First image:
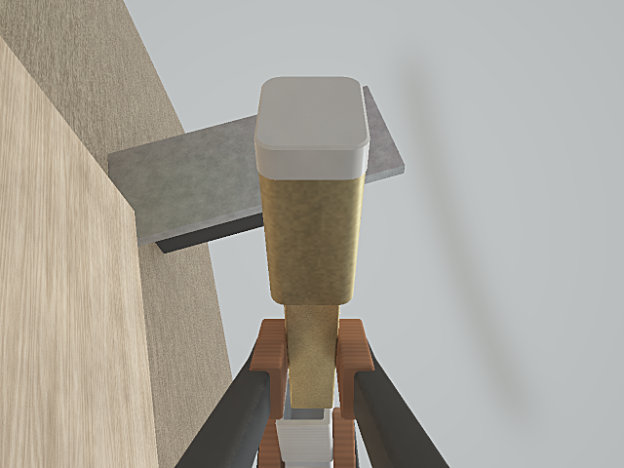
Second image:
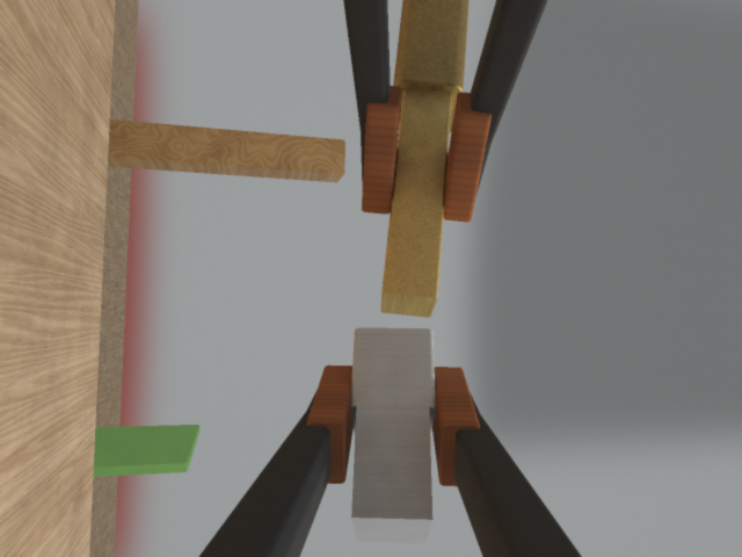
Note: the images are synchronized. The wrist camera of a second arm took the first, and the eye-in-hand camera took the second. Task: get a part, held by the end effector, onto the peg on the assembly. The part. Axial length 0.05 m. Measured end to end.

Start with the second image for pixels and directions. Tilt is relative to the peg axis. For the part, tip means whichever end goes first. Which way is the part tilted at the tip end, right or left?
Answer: Left
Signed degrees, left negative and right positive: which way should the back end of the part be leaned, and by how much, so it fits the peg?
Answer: -5°
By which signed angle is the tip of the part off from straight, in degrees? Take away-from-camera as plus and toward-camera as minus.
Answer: +15°
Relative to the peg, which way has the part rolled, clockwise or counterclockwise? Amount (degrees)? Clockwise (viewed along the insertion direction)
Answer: counterclockwise, 3 degrees
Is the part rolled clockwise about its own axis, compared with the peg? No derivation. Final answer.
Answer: no
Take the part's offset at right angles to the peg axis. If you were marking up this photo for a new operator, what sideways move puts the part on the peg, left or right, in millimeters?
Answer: Right, 3 mm
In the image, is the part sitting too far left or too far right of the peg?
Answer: Left
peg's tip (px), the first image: (311, 382)
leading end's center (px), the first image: (305, 397)
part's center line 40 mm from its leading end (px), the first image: (312, 458)
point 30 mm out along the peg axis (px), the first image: (311, 415)
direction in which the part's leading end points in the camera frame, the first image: [-0.07, -0.86, -0.50]
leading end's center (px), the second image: (393, 350)
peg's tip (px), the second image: (407, 305)
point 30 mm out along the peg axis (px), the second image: (398, 406)
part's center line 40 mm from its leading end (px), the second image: (392, 491)
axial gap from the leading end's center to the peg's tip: 14 mm
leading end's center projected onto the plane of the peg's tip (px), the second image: (397, 305)
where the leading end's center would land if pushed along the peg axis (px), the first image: (304, 381)
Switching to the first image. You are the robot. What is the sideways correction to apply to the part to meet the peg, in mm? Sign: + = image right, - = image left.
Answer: +3 mm
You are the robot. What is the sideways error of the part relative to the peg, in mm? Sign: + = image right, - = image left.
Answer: -3 mm
